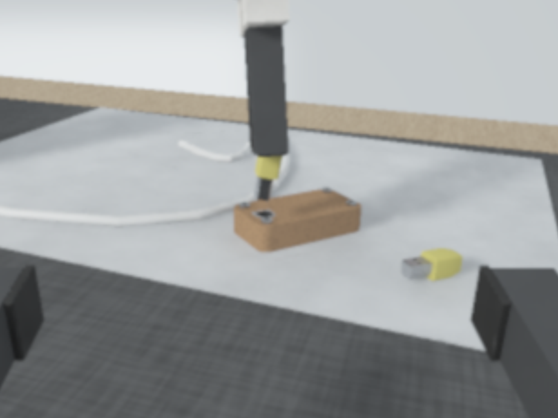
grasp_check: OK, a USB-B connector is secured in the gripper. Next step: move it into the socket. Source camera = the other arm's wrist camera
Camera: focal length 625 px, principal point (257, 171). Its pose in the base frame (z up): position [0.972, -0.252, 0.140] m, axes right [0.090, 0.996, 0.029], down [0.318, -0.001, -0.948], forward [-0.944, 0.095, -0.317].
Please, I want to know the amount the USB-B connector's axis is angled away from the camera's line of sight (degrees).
75
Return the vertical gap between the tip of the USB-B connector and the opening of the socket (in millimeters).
13.3
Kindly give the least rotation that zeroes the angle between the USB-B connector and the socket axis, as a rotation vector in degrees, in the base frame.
[9, 5, 0]
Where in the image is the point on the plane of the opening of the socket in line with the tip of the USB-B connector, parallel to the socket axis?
(260, 223)
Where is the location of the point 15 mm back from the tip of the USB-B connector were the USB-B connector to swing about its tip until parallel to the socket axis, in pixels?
(262, 170)
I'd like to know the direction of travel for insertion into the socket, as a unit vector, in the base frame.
[0.00, 0.00, -1.00]
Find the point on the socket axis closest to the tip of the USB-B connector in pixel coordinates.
(265, 190)
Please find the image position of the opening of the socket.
(264, 214)
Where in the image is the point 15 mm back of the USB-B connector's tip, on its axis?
(267, 170)
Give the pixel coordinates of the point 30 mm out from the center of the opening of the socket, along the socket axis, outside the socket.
(266, 159)
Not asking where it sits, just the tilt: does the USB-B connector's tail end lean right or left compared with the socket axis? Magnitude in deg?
9° right
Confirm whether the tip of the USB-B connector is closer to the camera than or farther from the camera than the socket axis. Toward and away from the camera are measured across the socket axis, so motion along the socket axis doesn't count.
Closer
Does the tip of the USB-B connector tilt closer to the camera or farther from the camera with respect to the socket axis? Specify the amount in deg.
Hard to tell from this view: probably between 29° closer and 0°. I'd look again from closer, or from another side.
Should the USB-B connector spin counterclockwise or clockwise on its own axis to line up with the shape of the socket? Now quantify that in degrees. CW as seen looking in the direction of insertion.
Hard to tell from this view: probably between 15° counterclockwise and 68° counterclockwise. I'd look again from closer, or from another side.
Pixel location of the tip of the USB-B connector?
(261, 198)
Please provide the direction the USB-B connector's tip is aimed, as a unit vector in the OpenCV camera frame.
[-0.18, 0.96, 0.21]
